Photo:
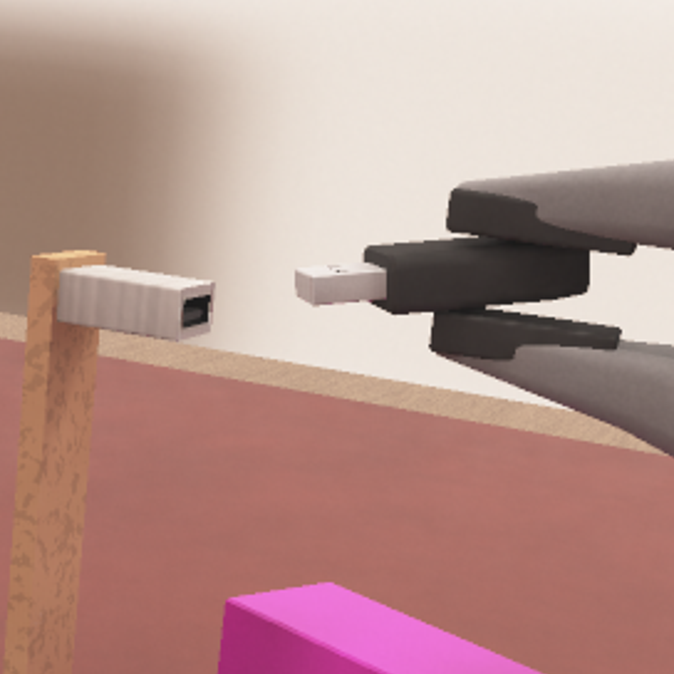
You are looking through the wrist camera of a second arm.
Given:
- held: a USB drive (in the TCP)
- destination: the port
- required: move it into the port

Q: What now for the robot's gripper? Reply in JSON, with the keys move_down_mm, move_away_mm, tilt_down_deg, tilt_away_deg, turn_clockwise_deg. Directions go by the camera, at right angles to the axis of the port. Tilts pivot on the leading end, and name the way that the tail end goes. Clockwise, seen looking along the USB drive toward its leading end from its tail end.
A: {"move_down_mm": 6.4, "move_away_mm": 13.1, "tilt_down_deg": 14, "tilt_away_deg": -29, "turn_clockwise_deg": 2}

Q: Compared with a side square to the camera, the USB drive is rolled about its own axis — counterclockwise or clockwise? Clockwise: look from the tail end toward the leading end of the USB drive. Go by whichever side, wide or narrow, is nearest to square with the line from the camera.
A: counterclockwise
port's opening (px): [196, 311]
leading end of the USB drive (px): [303, 286]
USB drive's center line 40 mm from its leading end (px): [546, 264]
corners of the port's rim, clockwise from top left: [184, 299], [210, 293], [207, 322], [181, 329]
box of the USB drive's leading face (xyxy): [293, 268, 312, 306]
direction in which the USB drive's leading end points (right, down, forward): [-0.98, 0.12, -0.18]
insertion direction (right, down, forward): [-0.95, -0.19, 0.26]
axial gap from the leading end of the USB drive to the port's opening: 21.7 mm
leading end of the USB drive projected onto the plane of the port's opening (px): [173, 267]
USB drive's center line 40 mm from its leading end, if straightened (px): [558, 325]
